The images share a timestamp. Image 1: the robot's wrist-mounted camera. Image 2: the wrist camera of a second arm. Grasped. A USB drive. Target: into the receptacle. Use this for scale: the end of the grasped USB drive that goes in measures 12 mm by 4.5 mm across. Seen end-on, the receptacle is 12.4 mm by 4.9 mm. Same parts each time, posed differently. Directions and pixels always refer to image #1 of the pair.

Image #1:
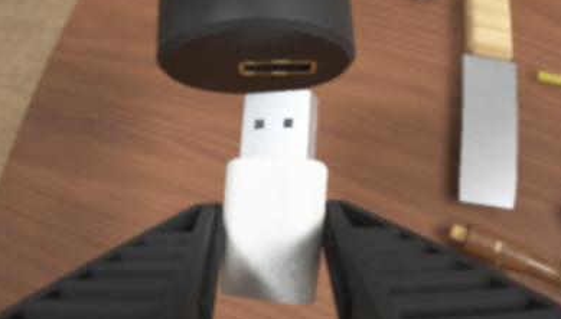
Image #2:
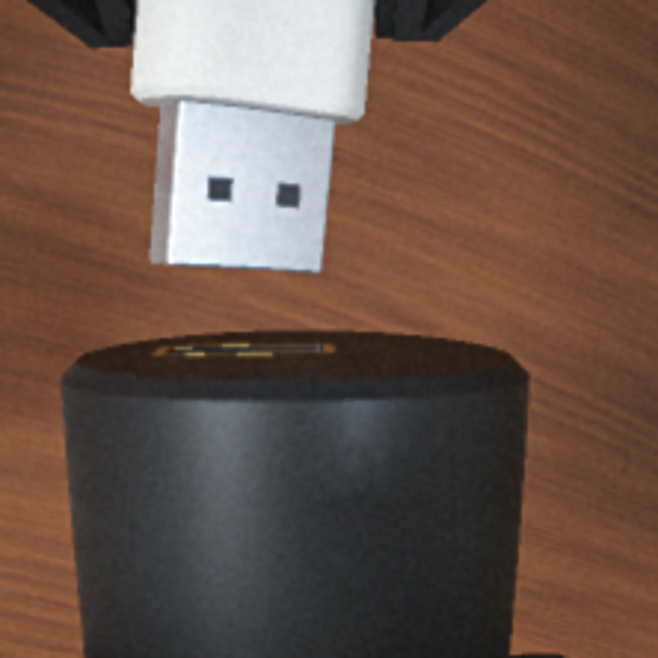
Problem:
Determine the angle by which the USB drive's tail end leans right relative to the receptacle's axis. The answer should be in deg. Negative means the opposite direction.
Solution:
-6

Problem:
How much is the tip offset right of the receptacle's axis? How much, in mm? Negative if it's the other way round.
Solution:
0.5

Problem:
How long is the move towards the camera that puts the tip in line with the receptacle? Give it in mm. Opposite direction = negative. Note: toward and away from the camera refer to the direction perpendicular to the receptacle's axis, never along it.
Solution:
-4.1
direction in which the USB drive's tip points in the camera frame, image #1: [0.07, -1.00, 0.01]
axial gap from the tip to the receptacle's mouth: 6.7 mm

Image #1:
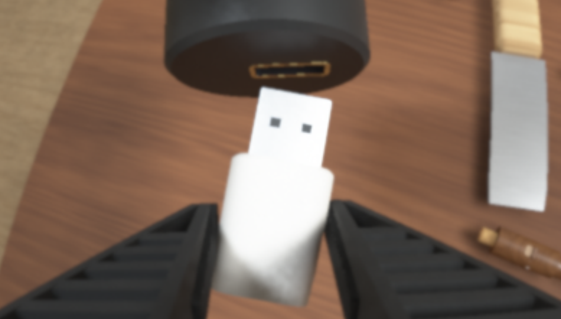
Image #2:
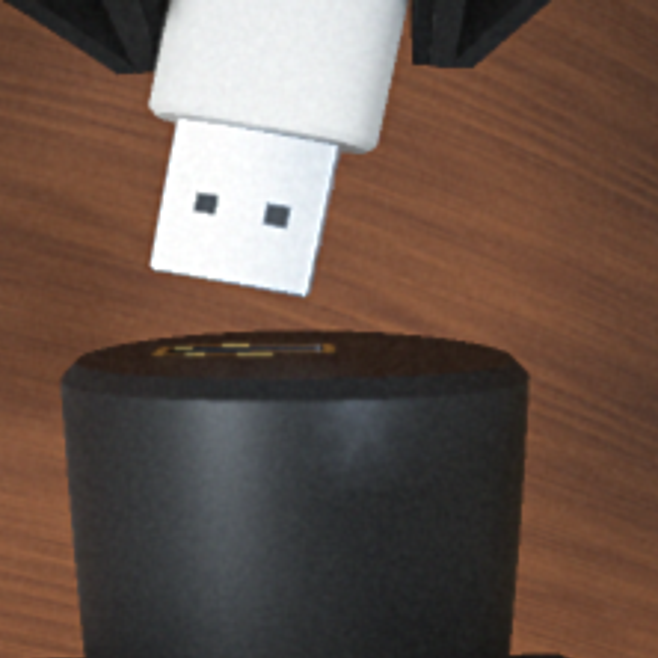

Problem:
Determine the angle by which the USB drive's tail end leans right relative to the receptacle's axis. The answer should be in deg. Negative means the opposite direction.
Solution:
-12

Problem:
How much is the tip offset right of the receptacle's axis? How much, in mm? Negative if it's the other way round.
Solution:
0.8

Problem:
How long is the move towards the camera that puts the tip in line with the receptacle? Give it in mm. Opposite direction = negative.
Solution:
-1.4
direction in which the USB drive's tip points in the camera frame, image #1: [0.18, -0.98, -0.01]
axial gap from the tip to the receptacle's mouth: 5.4 mm
